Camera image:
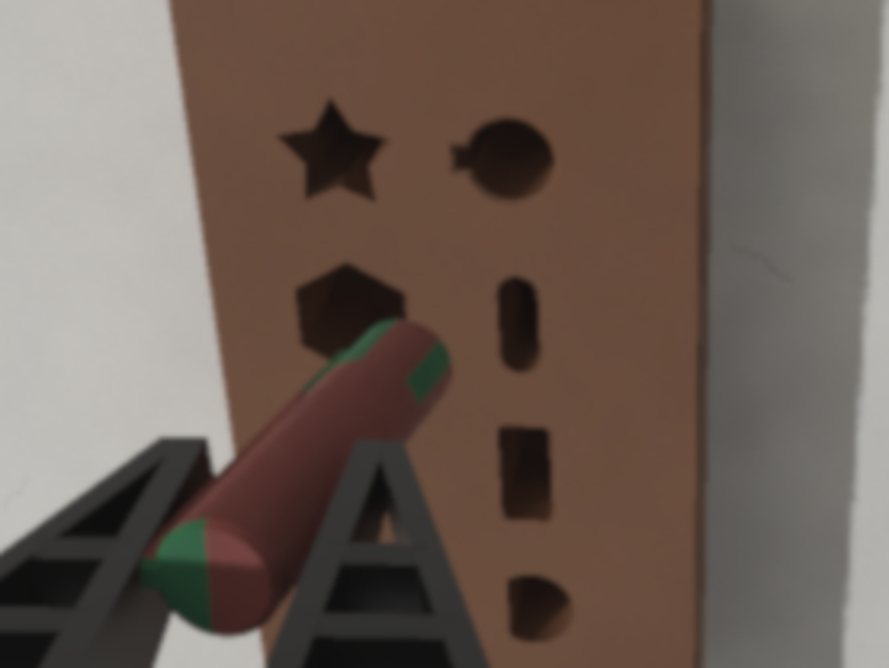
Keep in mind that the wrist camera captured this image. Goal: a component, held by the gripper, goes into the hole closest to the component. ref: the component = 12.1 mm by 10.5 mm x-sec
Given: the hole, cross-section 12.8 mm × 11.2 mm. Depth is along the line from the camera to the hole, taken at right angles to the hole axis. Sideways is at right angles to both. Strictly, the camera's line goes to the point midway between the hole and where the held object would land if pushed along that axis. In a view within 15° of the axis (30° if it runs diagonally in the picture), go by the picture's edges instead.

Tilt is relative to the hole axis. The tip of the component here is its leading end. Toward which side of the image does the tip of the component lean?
Right

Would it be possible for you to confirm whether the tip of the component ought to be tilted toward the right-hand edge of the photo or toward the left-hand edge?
It ought to be tilted toward the left-hand edge.

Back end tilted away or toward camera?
toward

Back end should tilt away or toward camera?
away

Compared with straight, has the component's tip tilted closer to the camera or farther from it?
Farther from the camera.

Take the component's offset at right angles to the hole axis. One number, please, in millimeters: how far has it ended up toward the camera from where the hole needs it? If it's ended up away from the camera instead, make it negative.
-7.0 mm

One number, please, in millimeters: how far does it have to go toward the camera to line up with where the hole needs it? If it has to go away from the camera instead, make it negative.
+7.0 mm

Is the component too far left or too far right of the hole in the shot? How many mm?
Left, 2.4 mm

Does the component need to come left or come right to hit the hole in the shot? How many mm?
Right, 2.4 mm

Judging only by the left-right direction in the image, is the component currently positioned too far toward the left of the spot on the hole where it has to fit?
Yes
